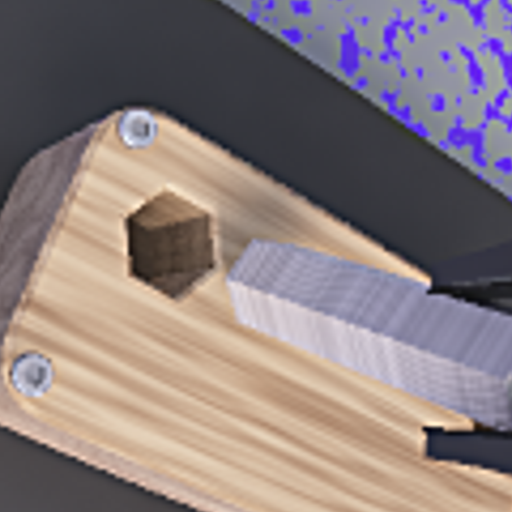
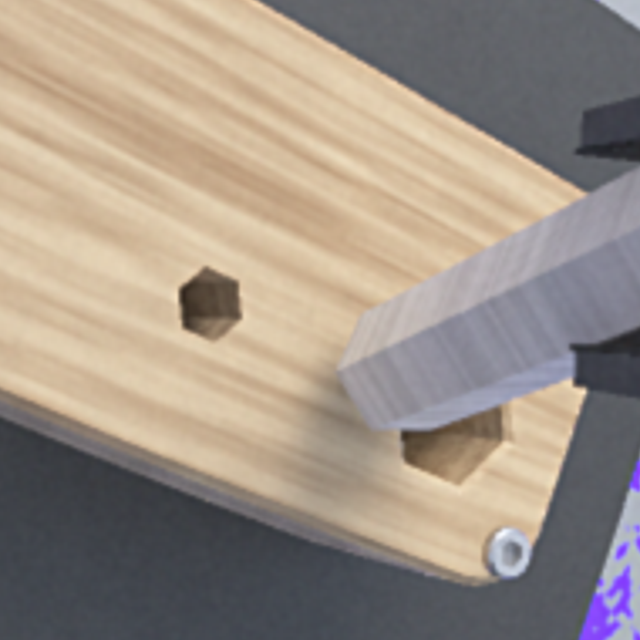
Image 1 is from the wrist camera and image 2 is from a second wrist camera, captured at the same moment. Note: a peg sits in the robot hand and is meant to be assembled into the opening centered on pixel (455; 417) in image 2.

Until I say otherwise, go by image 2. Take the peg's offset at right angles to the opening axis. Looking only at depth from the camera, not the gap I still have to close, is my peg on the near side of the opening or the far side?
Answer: It's on the near side.

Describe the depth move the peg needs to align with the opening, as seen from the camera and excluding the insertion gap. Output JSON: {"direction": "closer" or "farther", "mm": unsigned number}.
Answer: {"direction": "farther", "mm": 14}

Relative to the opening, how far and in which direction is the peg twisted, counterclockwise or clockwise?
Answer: It's twisted 21° counterclockwise.

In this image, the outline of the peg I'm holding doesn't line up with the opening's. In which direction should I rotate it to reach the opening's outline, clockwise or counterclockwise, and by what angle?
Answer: Clockwise, 21°.

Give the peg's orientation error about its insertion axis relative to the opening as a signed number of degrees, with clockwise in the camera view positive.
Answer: -21°

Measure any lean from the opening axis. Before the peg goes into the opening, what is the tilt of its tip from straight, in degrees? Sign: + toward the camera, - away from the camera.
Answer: -6°

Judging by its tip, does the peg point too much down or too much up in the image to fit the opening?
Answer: down

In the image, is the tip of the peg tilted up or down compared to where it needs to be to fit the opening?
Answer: down

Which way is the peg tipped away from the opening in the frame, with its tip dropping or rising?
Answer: dropping

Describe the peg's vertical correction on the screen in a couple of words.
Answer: Move it down

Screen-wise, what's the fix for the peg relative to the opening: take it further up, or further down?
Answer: Take it further down on the screen.

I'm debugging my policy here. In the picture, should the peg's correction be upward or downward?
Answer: Downward
